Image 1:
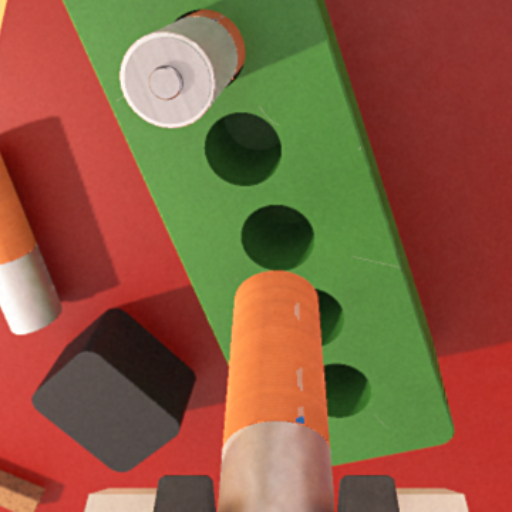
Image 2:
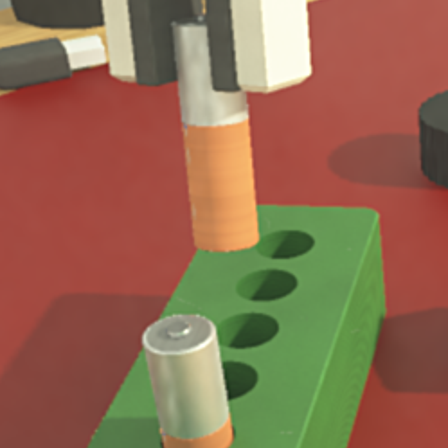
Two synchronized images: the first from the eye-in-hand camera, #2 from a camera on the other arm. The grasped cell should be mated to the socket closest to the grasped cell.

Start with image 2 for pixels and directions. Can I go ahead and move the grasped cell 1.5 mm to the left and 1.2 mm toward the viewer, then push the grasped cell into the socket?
Not yet. That move goes the wrong way. Tilt the grasped cell's rear end 3° to the left and 12° toward the viewer, pivoting on its leading end. Move the grasped cell 1.5 mm to the right and 1.2 mm toward the viewer. Then push it straight in.
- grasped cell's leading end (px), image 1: (276, 300)
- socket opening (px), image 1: (277, 238)
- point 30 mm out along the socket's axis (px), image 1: (260, 322)
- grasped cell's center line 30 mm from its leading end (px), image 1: (276, 464)
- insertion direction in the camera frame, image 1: [0.09, -0.36, 0.93]
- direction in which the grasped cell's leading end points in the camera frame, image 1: [0.00, -0.53, 0.85]
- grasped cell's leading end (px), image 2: (226, 243)
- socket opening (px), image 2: (246, 330)
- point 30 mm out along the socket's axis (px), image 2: (230, 219)
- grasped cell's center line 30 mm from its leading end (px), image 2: (214, 112)
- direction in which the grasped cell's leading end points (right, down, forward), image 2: [0.02, 0.94, 0.35]
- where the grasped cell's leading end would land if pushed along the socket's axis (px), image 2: (239, 328)
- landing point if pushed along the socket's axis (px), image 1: (286, 238)
